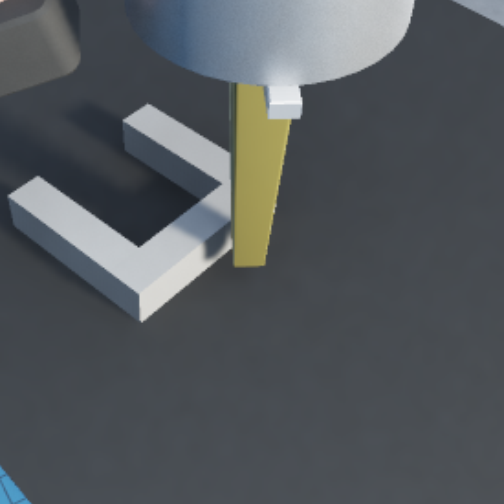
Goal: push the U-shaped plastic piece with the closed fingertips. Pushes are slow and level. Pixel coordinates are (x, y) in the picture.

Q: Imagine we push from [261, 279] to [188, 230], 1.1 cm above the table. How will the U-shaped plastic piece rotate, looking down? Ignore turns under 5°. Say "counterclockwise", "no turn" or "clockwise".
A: no turn
